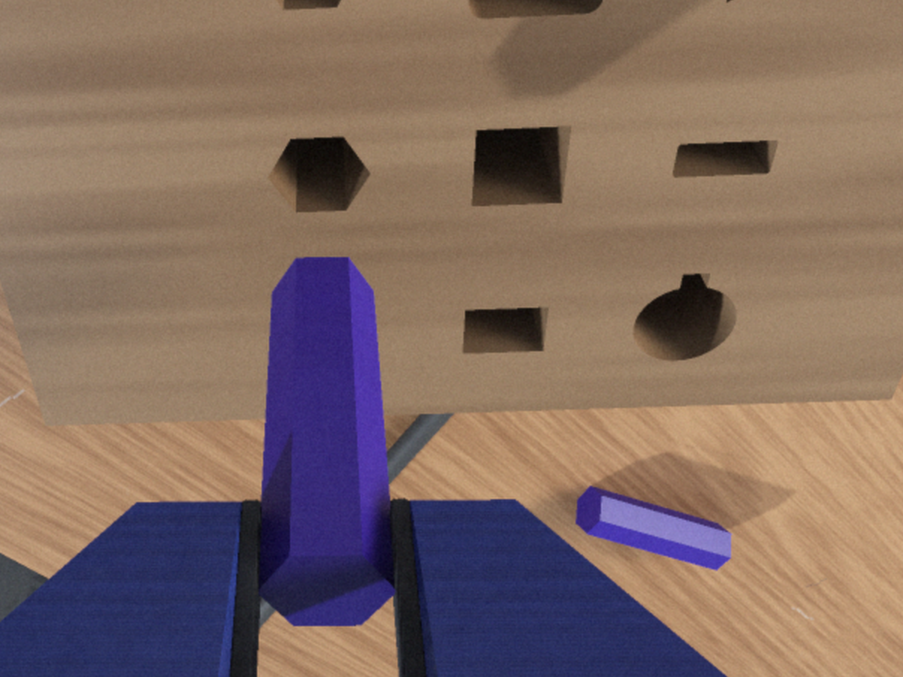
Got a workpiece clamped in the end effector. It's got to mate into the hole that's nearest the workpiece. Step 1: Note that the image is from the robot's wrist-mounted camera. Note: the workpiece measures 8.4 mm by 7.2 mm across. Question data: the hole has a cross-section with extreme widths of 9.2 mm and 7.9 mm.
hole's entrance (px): (319, 175)
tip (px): (322, 291)
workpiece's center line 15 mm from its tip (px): (324, 433)
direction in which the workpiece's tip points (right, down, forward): [0.01, -0.59, 0.81]
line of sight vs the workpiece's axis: 41°
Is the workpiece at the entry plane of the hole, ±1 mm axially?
no
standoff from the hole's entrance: 11.1 mm
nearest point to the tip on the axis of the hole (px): (319, 254)
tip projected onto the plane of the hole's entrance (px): (321, 211)
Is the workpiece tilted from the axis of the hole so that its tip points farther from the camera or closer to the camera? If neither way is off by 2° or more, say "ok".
ok
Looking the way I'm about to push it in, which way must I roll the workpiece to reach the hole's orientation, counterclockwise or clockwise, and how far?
Counterclockwise, 2°.
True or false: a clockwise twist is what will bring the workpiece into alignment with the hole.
False
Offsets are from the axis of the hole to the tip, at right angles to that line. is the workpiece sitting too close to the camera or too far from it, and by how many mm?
too far from the camera, 3.9 mm
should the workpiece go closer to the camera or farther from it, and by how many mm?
closer to the camera, 3.9 mm
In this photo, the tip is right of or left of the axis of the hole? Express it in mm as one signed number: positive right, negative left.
0.2
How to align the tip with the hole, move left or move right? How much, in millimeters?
0.2 mm left
